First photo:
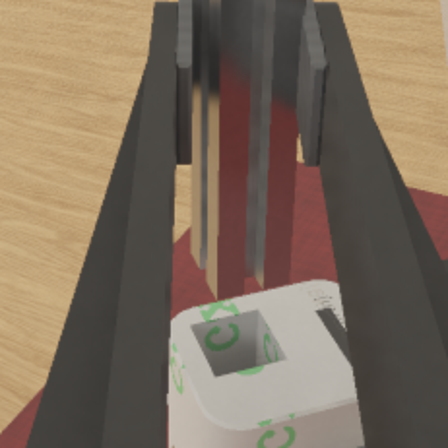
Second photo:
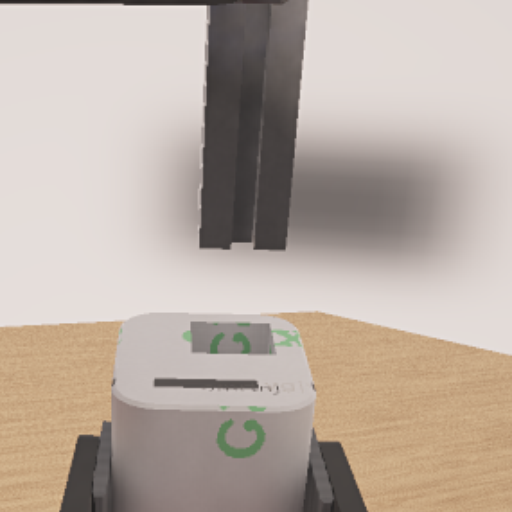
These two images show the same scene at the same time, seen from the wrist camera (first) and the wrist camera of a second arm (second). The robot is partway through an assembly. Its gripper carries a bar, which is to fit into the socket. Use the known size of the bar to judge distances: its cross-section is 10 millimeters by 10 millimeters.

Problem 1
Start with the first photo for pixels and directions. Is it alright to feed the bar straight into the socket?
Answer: Yes. It's lined up and straight, so push it straight in.
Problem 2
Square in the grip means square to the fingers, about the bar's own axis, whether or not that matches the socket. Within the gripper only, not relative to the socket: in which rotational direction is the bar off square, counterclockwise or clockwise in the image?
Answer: Counterclockwise
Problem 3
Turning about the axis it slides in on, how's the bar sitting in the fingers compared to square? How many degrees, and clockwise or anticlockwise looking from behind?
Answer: 19 degrees anticlockwise
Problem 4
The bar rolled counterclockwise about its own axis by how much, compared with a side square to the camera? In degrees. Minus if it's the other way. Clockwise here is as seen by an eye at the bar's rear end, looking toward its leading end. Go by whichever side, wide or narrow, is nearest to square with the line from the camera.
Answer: 22
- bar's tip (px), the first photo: (239, 267)
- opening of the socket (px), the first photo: (237, 341)
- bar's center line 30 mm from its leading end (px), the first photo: (244, 68)
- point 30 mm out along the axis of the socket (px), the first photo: (243, 160)
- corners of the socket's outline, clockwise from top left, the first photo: (189, 325), (258, 309), (287, 359), (215, 377)
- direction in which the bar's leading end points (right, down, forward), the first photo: [0.01, 0.87, 0.49]
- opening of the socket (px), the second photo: (232, 337)
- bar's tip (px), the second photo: (239, 236)
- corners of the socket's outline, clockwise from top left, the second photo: (190, 321), (269, 323), (276, 354), (191, 353)
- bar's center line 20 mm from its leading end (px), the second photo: (251, 55)
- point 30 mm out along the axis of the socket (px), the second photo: (248, 84)
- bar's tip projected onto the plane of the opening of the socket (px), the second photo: (233, 337)
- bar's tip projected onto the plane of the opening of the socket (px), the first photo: (237, 341)
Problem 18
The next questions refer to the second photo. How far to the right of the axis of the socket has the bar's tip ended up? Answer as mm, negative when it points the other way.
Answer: 0.2
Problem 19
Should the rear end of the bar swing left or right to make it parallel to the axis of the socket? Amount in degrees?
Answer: 0°
